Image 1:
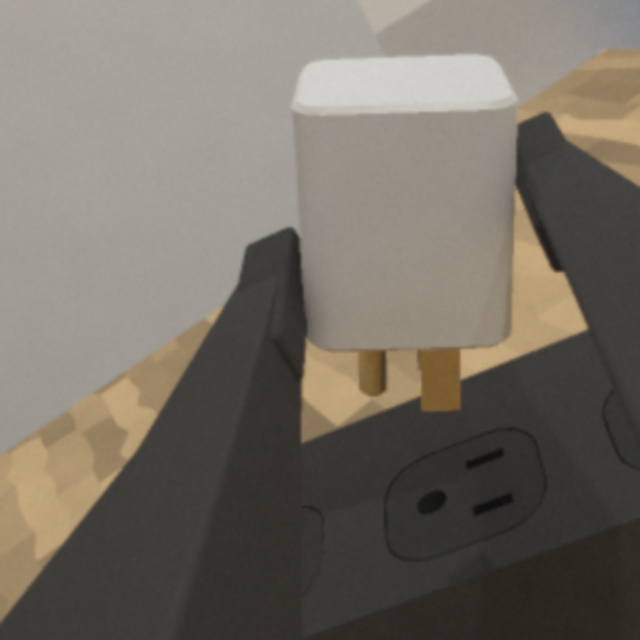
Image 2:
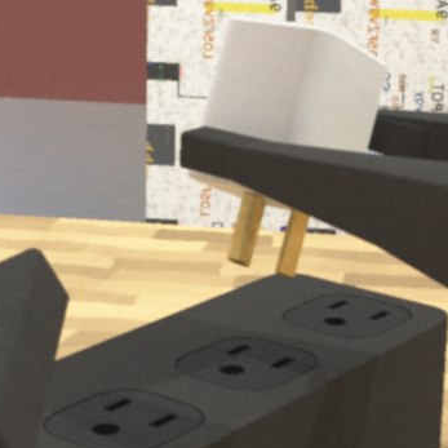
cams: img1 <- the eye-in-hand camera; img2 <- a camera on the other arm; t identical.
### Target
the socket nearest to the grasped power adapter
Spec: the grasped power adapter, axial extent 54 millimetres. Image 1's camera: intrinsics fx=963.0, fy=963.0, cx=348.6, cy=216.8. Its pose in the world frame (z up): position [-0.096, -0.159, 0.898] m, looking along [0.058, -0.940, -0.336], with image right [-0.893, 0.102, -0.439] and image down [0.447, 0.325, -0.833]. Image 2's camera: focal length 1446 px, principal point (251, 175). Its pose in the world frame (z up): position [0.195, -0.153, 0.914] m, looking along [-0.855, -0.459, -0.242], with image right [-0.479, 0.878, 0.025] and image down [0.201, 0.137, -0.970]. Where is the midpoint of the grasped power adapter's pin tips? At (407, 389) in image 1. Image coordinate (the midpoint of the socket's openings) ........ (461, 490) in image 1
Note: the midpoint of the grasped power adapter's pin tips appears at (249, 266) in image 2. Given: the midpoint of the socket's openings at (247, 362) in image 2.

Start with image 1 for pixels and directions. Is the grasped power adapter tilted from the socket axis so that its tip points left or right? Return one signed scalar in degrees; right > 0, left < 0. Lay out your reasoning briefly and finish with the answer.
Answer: Tip at (407, 389)
50 mm back along its center line: (402, 104)
If it were straight, that would be at (270, 136)
The difference has a component of 129.4 px right
At about 6.59 px/mm, that's 129.4 / 6.59 = 19.6 mm
Its top leans asin(19.6 / 50) = 23° that way, so its tip points left
Final answer: -23
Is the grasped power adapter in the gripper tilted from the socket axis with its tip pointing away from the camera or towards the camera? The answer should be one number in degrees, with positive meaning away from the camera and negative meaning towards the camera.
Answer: +5
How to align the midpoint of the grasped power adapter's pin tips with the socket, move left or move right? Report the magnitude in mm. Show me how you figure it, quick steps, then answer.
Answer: Tip at (407, 389), socket at (461, 490)
Gap along the axis ≈ 23.2 mm
Pushed straight in, it lands at (462, 490)
Its miss has a component of 0.9 px right
Scale that way ≈ 5.62 px/mm
Offset = 0.9 / 5.62 = 0.2 mm
Final answer: left, 0.2 mm
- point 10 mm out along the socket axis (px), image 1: (438, 448)
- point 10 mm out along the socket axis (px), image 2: (248, 321)
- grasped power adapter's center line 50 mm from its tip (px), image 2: (305, 57)
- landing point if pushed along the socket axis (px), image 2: (247, 362)
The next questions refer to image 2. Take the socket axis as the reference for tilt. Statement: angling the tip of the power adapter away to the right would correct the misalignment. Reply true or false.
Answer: true
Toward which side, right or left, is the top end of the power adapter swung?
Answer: right
